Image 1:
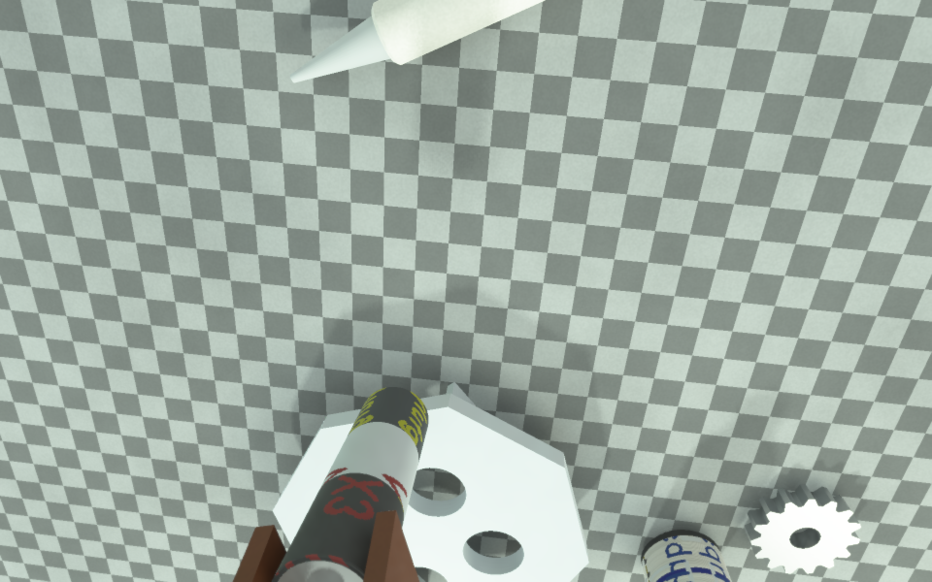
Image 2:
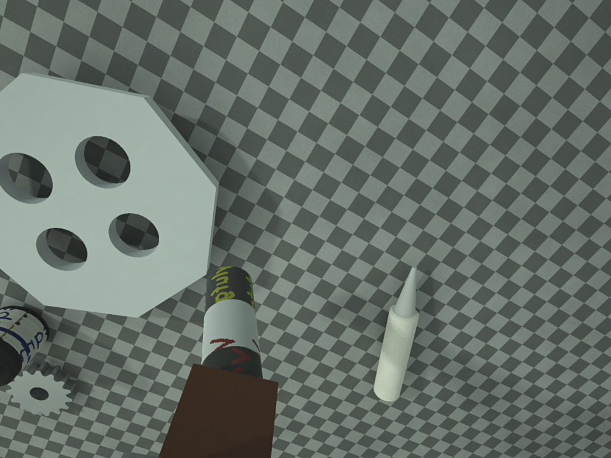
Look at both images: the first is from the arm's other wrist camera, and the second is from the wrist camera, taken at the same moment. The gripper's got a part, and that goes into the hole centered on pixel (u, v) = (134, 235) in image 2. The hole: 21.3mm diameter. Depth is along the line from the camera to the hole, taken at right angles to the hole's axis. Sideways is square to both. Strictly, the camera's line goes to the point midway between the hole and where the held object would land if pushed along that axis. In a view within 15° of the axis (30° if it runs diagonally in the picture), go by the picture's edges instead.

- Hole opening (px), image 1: [434, 492]
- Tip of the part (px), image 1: [395, 417]
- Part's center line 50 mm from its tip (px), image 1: [347, 542]
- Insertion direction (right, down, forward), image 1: [0.09, -0.42, 0.90]
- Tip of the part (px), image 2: [229, 284]
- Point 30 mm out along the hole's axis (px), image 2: [102, 271]
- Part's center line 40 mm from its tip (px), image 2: [231, 363]
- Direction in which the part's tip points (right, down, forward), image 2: [-0.19, -0.50, 0.85]
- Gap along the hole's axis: 19 mm
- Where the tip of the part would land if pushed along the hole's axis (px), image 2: [235, 261]
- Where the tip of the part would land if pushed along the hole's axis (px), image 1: [407, 378]
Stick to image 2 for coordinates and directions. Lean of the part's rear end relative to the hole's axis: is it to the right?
Yes
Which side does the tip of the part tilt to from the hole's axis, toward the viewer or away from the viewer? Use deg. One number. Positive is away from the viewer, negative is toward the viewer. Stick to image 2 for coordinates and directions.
-0.6
